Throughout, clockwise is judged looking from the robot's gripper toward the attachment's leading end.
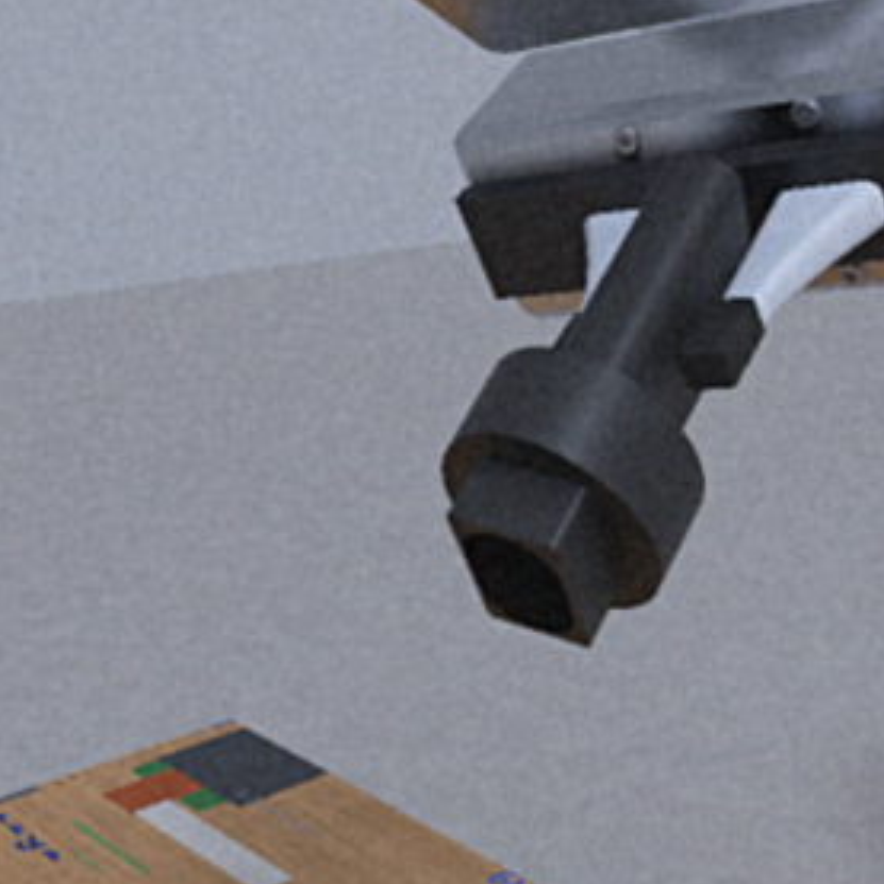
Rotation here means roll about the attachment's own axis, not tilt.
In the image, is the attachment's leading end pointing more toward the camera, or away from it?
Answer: toward

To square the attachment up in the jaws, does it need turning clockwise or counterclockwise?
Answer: clockwise
